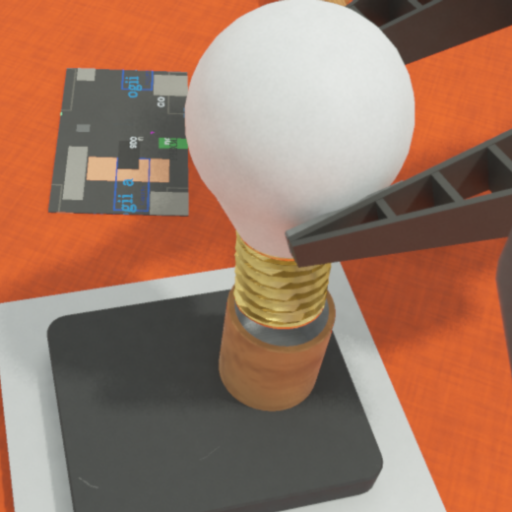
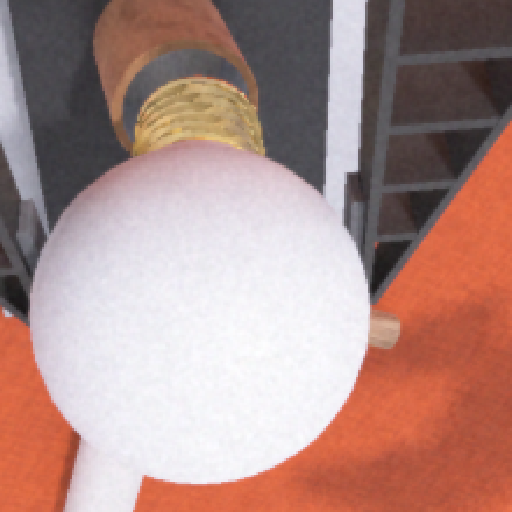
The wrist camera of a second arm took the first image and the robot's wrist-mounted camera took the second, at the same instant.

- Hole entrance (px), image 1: [281, 306]
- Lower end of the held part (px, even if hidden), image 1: [279, 298]
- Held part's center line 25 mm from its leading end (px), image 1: [286, 227]
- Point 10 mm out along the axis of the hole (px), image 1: [286, 285]
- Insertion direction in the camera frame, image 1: [-0.05, 0.61, 0.79]
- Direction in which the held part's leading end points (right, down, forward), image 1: [0.00, 0.74, 0.67]
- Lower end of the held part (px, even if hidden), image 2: [198, 130]
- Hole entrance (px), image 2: [186, 109]
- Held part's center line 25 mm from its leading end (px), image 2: [199, 198]
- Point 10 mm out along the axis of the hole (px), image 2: [196, 133]
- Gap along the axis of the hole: 5.9 mm
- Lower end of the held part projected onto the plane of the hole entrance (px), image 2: [192, 117]
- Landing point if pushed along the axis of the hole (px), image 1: [276, 310]
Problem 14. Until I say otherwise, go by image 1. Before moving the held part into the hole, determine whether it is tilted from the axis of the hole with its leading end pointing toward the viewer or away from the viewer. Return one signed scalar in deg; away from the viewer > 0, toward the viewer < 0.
-10
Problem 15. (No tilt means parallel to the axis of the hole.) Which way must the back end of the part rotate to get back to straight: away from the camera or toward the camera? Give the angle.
Toward the camera, 10°
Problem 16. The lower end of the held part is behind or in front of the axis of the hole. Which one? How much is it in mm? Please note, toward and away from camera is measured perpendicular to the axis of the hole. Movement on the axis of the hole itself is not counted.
In front, 1.8 mm
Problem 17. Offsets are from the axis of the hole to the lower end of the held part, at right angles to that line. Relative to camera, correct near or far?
Far
